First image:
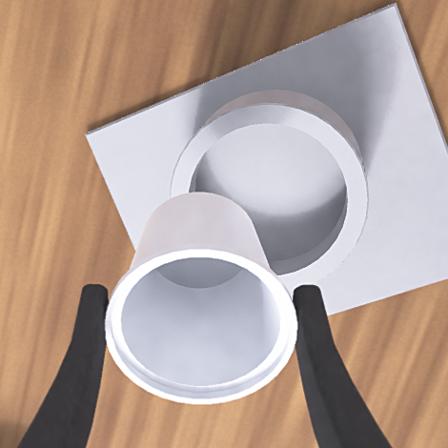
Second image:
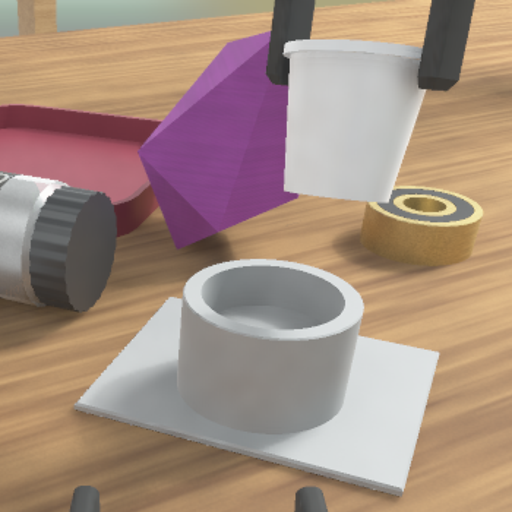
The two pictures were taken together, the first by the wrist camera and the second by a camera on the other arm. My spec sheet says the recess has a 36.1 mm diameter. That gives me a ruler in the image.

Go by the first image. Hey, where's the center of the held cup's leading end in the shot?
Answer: [198, 242]

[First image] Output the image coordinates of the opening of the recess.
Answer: [266, 201]

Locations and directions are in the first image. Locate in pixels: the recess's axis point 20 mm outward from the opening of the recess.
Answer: [260, 224]

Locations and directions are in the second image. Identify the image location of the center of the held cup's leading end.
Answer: [335, 196]

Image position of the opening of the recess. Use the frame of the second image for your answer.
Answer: [272, 295]

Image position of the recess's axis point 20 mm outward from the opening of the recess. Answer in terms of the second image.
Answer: [283, 219]

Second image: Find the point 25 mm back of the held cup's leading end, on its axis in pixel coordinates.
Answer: [358, 75]

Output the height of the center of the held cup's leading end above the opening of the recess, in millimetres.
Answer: 28 mm

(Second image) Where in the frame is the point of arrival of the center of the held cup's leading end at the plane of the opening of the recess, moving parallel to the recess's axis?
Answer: [315, 308]

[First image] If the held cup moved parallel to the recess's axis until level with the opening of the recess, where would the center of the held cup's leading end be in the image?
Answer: [215, 208]

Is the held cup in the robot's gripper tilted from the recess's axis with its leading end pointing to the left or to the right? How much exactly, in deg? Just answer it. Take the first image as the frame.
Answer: Left, 8°

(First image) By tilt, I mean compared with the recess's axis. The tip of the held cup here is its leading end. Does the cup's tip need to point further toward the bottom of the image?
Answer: Yes

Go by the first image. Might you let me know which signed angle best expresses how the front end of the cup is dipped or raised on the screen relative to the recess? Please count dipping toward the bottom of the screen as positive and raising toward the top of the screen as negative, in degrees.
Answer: -14°

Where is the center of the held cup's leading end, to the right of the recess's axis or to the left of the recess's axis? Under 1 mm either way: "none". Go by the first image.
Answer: Left

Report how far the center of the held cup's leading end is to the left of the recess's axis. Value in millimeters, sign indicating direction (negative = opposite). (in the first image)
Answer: 12

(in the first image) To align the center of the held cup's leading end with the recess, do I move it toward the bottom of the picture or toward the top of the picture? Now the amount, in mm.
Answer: Up, 2 mm

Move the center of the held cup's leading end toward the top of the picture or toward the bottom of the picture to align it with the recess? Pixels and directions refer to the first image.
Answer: Up
